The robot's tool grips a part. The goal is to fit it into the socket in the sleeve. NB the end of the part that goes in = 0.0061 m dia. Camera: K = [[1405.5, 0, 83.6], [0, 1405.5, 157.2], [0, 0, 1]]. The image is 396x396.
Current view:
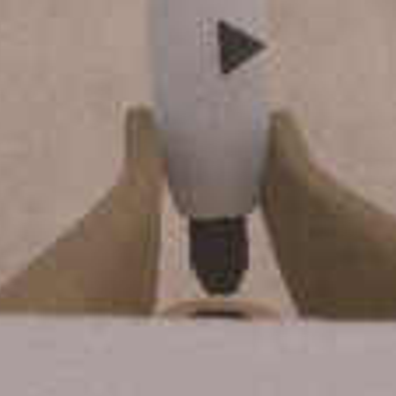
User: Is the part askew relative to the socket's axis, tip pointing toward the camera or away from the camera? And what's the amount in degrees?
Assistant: toward, 7°
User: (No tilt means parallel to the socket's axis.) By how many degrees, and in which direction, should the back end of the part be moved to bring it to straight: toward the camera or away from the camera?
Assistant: 7°, toward the camera
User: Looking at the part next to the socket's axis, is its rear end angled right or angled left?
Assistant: left
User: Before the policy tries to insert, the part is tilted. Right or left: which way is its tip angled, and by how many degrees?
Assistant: Right, 5 degrees
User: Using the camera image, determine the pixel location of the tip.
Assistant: x=221, y=293
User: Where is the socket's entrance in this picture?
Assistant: x=221, y=320
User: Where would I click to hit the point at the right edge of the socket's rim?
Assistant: x=255, y=322
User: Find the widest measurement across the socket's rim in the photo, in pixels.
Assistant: 67 px
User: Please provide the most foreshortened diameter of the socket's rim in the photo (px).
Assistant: 22 px
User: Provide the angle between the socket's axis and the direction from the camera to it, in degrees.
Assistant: 71°
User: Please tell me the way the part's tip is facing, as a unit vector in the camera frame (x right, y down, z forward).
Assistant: [0.07, 0.99, 0.09]
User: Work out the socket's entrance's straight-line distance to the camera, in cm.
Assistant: 14.8 cm
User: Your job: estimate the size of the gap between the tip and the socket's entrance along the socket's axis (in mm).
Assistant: 2.9 mm
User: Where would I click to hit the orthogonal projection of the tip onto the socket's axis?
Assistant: x=222, y=293
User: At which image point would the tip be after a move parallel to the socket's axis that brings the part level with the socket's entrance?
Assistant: x=220, y=320
